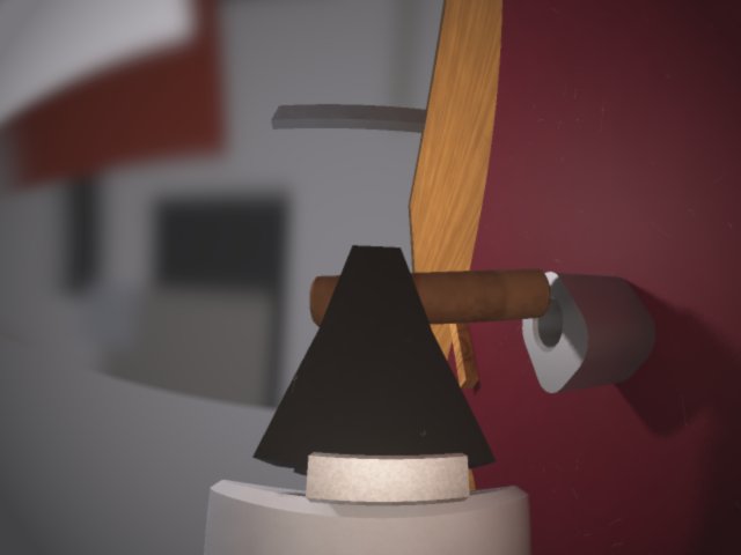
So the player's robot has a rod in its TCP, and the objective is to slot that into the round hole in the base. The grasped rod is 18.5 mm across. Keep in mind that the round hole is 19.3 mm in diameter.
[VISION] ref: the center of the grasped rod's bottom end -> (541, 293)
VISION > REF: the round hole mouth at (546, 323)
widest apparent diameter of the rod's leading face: 42 px
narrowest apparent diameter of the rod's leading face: 18 px
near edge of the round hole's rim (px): (560, 324)
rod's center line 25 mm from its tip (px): (479, 296)
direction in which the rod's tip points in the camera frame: [1.00, -0.04, -0.09]
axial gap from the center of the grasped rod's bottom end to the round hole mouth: 6.0 mm
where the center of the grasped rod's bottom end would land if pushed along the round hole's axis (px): (553, 293)

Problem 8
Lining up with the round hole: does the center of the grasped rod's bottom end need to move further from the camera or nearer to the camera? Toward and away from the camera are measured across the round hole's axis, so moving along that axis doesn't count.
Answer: further

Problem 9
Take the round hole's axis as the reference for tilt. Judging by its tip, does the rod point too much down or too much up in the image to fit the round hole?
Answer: up

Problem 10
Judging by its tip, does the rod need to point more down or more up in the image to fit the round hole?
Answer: down

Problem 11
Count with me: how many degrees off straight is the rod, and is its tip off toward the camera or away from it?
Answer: 7 degrees, toward the camera.

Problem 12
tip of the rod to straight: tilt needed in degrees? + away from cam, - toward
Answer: +7°
